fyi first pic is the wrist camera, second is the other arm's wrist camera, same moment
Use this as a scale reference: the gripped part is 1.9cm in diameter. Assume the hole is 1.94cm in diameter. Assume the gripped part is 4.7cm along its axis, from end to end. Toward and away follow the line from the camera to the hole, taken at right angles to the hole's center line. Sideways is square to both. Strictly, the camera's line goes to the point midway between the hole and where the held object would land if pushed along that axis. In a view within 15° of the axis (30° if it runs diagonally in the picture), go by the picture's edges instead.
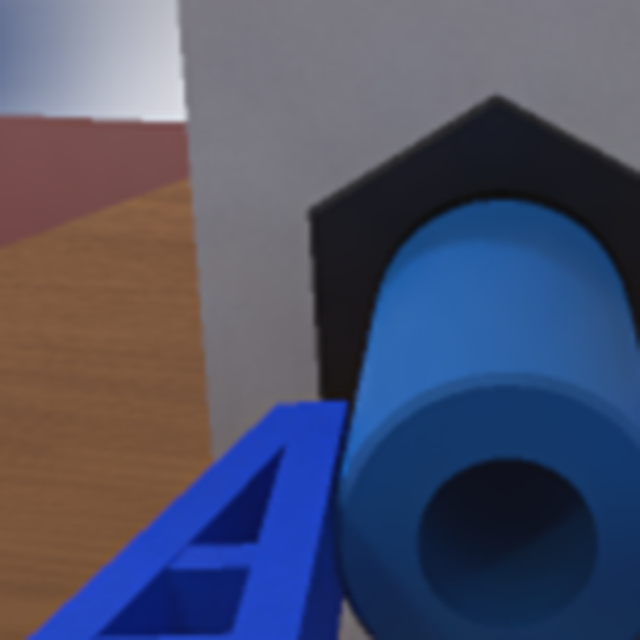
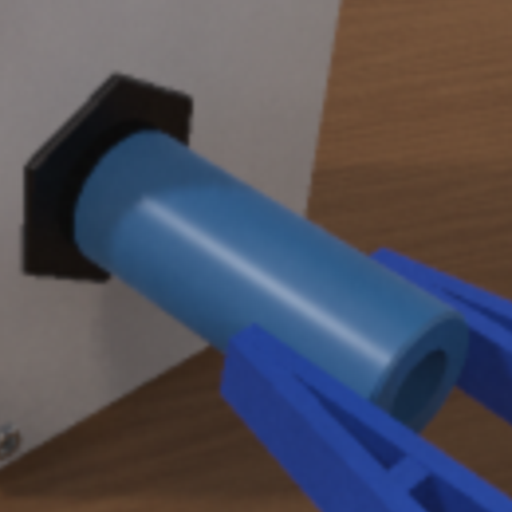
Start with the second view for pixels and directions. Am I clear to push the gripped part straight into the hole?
Yes. It's lined up and straight, so slide it straight in.

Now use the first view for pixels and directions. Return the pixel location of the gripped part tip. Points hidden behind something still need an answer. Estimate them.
(502, 326)

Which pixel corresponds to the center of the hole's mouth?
(502, 315)

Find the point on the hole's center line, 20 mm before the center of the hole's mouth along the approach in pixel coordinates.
(505, 388)

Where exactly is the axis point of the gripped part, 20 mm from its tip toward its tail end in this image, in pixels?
(504, 401)

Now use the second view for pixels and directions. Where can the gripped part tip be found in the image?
(129, 197)

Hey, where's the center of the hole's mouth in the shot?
(113, 186)

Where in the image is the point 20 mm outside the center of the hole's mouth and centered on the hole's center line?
(222, 257)

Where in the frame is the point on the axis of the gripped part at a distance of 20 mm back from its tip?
(240, 270)

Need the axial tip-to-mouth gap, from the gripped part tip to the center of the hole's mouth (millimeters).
3.1

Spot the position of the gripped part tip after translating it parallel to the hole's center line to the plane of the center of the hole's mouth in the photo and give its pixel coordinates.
(113, 186)

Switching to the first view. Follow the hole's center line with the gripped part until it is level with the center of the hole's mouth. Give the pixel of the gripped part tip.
(501, 316)
